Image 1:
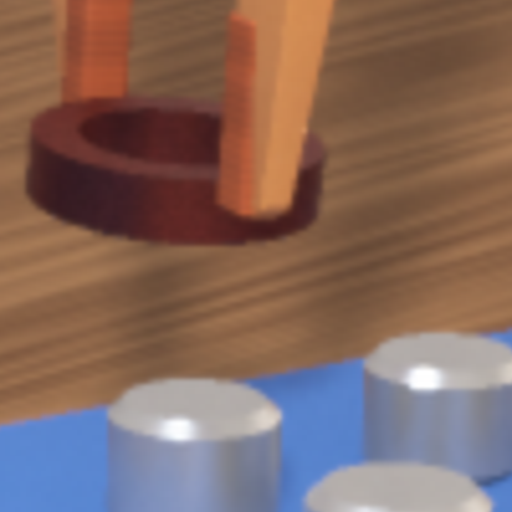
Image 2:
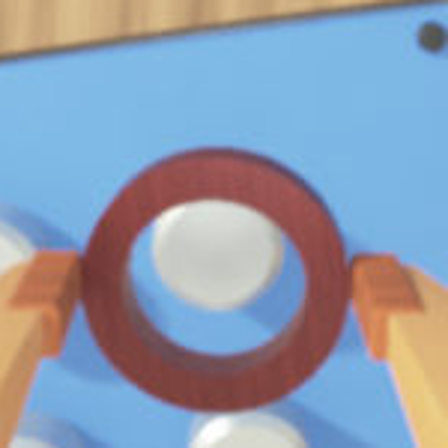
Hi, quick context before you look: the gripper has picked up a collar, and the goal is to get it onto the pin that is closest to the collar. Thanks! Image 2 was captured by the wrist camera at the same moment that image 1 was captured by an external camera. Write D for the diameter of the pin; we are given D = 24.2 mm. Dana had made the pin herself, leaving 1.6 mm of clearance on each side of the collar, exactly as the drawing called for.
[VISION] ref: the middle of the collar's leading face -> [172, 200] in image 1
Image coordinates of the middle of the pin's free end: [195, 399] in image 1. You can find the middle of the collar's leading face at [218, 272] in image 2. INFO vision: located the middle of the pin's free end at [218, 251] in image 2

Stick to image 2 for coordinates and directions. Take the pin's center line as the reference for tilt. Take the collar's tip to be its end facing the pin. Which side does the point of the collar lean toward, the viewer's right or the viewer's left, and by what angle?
The viewer's right, 4°

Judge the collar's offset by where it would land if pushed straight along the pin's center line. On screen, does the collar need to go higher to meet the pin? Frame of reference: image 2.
No

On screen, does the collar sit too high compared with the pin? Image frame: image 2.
Yes
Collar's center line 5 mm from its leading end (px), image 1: [175, 165]
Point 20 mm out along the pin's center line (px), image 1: [198, 259]
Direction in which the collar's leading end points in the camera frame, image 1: [-0.09, 0.98, 0.20]
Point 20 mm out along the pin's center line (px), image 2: [218, 282]
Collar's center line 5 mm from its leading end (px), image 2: [215, 282]
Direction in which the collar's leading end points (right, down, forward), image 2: [0.09, -0.15, 0.98]
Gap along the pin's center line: 29 mm
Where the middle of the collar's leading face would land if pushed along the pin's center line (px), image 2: [218, 228]
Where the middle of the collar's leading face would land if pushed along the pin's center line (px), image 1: [167, 403]
